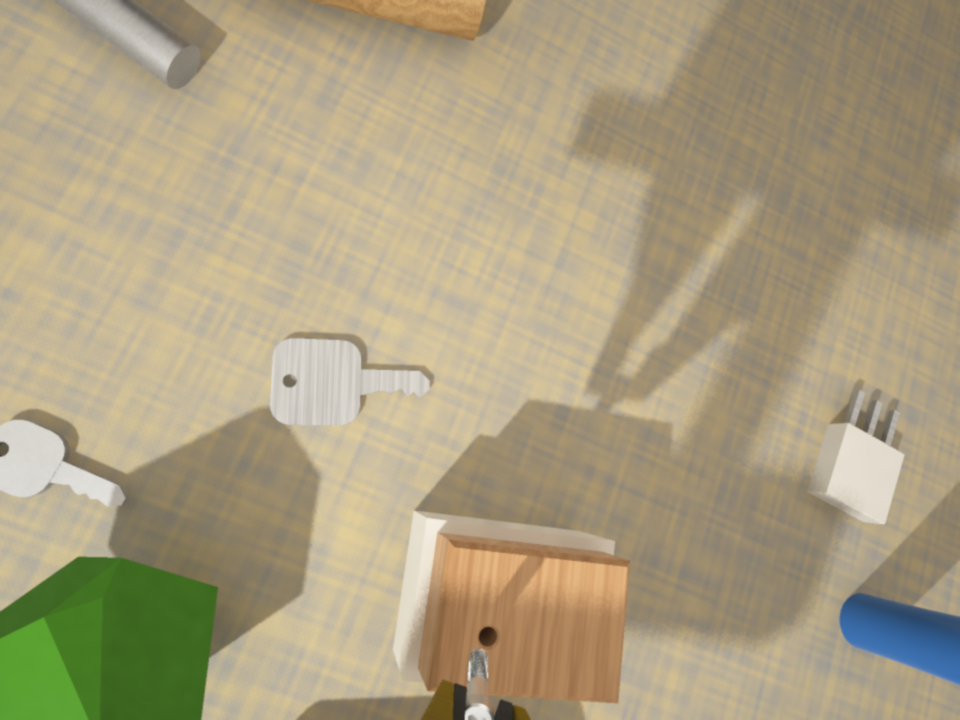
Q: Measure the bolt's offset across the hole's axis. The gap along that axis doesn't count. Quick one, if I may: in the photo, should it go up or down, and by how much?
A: Up, 1.4 mm

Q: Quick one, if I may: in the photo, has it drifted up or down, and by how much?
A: Down, 1.4 mm

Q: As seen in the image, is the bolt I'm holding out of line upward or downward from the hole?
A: downward

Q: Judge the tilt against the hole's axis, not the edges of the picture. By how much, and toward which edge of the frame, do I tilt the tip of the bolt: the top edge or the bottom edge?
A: 7.9° toward the bottom edge

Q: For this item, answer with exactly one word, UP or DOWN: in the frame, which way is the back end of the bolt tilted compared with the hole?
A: DOWN

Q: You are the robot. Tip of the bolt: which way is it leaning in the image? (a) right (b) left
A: a

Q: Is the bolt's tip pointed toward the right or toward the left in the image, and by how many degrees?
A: Toward the right, 14.0°

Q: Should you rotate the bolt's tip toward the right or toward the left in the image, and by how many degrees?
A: Toward the left, 14.0°

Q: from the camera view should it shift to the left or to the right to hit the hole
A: to the right

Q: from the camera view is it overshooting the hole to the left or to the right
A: to the left
